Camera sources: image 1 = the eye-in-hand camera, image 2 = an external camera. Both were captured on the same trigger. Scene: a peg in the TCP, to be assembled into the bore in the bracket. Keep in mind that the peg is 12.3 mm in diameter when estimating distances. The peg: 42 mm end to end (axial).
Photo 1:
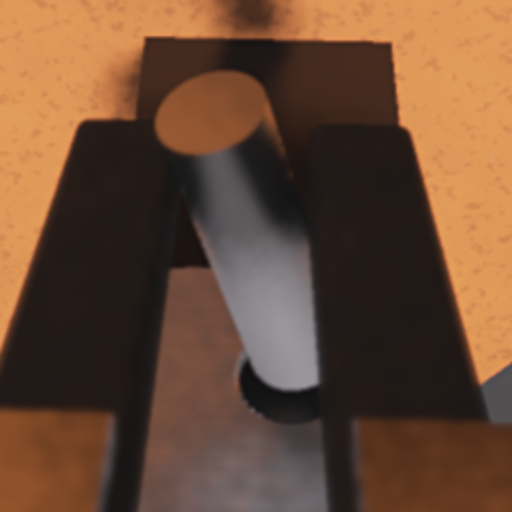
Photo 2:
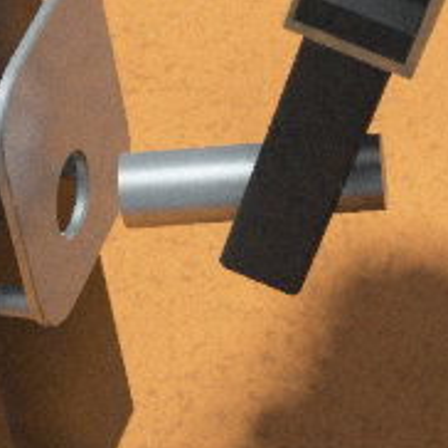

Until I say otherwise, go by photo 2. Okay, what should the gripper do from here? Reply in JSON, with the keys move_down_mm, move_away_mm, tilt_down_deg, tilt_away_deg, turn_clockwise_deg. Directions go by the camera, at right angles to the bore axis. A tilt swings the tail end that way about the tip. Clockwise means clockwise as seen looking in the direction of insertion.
{"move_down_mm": 1.4, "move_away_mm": 2.4, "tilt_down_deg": 11, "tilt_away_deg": -11, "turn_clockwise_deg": 0}

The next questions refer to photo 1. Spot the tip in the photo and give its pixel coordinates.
[298, 346]

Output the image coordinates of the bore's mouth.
[290, 375]

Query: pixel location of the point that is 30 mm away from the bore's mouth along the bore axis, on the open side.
[298, 220]

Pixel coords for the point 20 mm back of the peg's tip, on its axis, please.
[260, 243]

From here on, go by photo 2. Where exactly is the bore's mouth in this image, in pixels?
[73, 194]

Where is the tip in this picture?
[124, 191]

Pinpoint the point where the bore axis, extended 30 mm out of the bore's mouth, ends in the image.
[246, 214]

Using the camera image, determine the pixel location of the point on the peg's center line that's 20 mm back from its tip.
[247, 181]

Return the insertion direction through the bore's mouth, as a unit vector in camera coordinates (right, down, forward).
[-0.95, -0.09, 0.31]

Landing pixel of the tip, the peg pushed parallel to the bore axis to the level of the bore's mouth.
[69, 184]

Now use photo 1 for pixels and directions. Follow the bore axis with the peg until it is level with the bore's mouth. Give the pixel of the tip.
[295, 393]

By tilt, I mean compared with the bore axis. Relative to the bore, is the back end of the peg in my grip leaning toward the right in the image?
No
